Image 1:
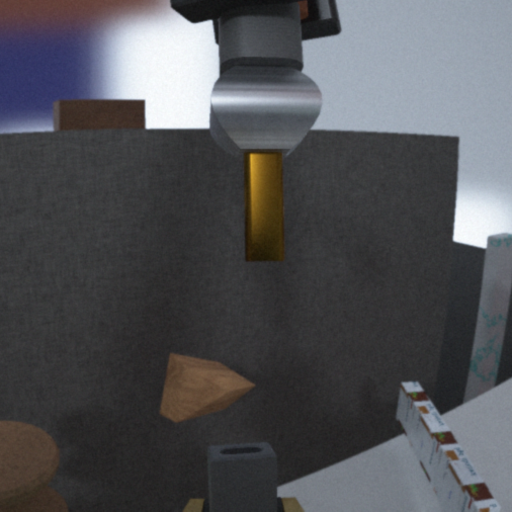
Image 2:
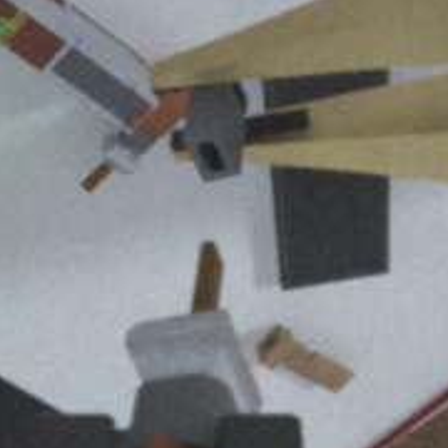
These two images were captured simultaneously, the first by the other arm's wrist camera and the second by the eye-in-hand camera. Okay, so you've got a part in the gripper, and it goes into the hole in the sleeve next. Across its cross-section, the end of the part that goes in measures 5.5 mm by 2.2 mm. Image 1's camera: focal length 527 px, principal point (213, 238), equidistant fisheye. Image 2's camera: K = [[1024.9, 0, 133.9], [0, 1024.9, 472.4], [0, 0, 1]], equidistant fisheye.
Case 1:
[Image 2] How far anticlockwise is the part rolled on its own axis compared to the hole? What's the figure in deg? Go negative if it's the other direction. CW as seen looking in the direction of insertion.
-3

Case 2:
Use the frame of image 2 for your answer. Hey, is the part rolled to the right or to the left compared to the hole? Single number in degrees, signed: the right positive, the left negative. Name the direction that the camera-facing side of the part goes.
+3

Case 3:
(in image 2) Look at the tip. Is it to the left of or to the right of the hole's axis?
Right

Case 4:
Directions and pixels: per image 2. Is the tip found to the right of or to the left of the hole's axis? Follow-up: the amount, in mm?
Right, 2 mm

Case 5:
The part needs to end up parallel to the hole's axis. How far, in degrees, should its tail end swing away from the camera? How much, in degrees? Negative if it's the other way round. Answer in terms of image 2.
+1

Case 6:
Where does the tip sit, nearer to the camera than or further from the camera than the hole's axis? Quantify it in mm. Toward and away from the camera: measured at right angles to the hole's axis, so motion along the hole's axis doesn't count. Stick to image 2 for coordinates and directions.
Nearer, 5 mm

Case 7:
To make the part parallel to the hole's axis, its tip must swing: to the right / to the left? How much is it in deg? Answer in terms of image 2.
Left, 1 deg
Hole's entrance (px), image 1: (240, 449)
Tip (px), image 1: (265, 261)
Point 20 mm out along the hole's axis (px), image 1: (237, 317)
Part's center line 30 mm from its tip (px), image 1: (259, 55)
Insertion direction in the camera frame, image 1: [0.03, 1.00, -0.06]
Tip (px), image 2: (212, 255)
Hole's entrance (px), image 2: (211, 157)
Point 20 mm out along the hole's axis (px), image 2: (200, 241)
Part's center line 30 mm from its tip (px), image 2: (187, 427)
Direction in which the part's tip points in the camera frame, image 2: [0.15, -0.80, 0.58]
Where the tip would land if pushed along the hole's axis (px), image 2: (226, 134)
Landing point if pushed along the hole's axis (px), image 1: (269, 456)

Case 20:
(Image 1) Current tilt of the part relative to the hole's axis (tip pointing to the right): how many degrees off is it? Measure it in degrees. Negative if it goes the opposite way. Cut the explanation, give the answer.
-1
